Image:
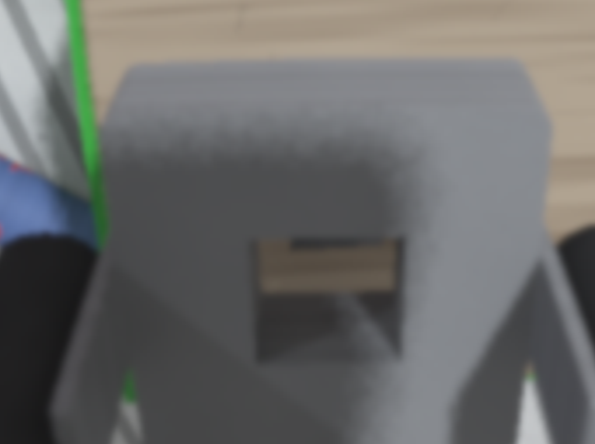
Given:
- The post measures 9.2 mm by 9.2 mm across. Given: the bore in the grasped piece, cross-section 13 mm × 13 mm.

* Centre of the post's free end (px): (336, 207)
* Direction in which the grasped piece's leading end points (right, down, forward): [-0.03, -0.54, 0.84]
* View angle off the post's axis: 27 deg
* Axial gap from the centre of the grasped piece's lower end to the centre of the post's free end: 2.9 mm
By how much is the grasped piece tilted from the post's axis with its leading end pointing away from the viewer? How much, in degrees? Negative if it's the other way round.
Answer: -2
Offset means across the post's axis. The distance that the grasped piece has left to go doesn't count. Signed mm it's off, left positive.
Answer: 1.2 mm
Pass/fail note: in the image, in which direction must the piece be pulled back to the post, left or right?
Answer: Right
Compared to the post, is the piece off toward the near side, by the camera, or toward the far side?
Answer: Toward the far side, 1.3 mm.
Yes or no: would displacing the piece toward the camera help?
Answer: Yes
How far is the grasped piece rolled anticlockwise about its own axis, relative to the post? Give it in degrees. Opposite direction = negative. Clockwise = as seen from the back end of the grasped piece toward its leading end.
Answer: -1
